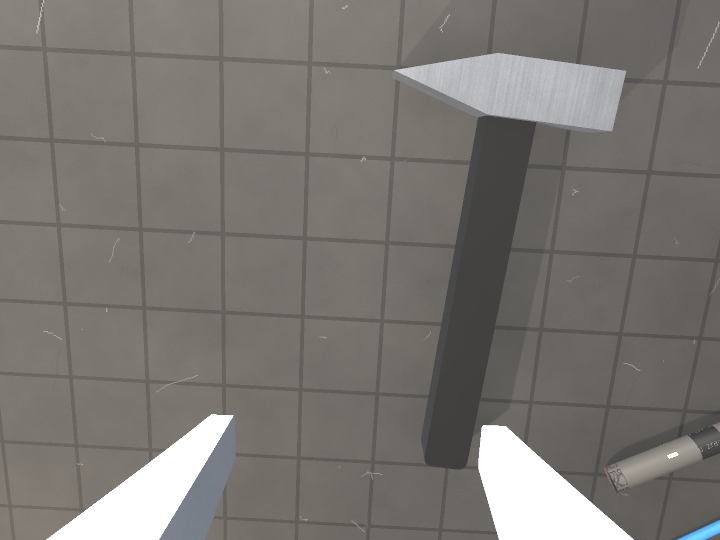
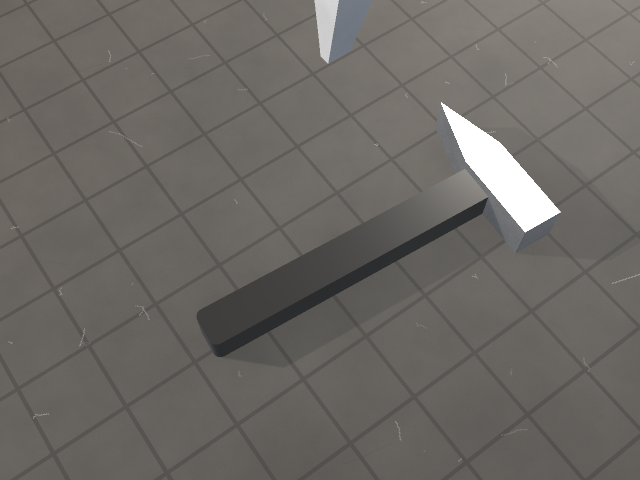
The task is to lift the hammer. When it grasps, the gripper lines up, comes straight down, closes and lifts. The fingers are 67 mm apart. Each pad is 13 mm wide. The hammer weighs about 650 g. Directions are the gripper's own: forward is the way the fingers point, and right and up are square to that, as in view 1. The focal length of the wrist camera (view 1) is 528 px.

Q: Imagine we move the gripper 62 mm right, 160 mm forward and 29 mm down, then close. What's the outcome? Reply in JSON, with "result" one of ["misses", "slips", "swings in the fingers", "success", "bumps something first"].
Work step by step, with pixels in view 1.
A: Open fingertips: [410, 337] and [525, 342]
Their height above the table: 16 mm
Way in: clear.
The fingers overlap it by 6 mm from their tips.
Width at the pads: 27 mm
Once gripped, the pads press on it about 5° from head-on.
Weight: about 650 g
Center of mass: [515, 116], 127 mm horizontally from the middle of where it's gripped
That's more twist than the pads can resist.
Answer: {"result": "swings in the fingers"}

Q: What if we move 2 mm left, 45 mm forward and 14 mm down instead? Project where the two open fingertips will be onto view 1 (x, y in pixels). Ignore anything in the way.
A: [260, 403] and [444, 410]

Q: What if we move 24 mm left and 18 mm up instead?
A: [142, 372] and [393, 382]
